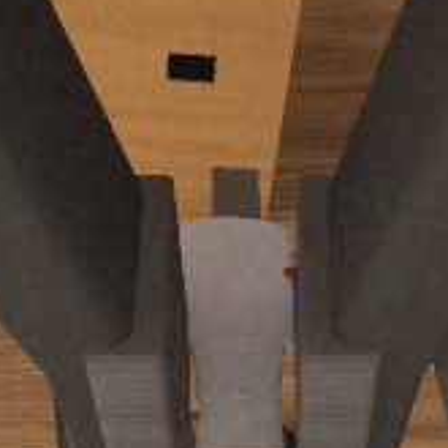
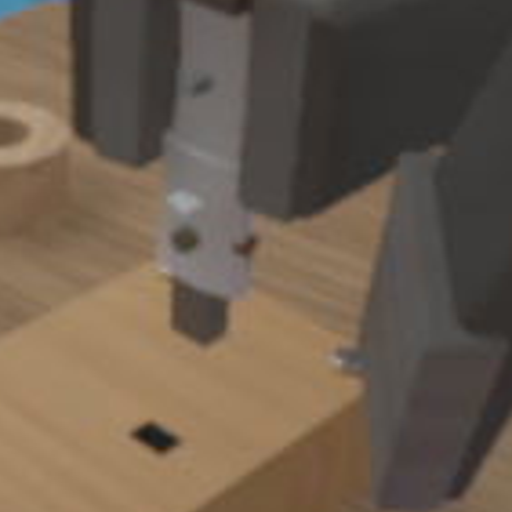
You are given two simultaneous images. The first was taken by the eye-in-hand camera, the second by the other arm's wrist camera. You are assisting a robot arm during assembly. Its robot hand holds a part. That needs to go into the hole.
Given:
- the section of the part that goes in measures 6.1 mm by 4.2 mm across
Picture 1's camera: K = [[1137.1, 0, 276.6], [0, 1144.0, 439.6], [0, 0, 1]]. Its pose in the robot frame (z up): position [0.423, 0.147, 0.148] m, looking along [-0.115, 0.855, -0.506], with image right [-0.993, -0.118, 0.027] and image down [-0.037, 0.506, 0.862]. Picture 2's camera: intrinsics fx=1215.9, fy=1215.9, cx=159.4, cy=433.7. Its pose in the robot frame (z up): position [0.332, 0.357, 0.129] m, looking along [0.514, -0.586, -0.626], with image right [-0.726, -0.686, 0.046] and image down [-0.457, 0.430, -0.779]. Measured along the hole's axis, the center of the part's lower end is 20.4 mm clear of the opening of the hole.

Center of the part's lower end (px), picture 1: (234, 178)
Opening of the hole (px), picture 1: (191, 68)
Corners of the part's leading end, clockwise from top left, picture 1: (212, 165), (259, 168), (255, 190), (209, 187)
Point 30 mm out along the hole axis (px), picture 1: (188, 234)
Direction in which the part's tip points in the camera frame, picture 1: [-0.04, -0.88, 0.47]
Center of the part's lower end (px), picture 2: (198, 332)
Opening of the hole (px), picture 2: (155, 437)
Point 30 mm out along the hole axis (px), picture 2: (166, 249)
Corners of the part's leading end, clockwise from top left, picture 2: (169, 328), (191, 315), (227, 336), (204, 349)
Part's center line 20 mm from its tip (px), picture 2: (207, 192)
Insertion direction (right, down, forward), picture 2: [-0.05, 0.78, 0.63]
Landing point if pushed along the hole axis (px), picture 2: (188, 455)
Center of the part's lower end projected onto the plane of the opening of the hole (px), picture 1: (233, 69)

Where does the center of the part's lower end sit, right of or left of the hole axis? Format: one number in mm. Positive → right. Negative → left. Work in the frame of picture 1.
5.8

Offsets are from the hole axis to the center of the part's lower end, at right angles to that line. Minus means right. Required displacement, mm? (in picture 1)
5.8 mm

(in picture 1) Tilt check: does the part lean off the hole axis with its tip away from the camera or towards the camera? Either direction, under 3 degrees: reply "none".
none
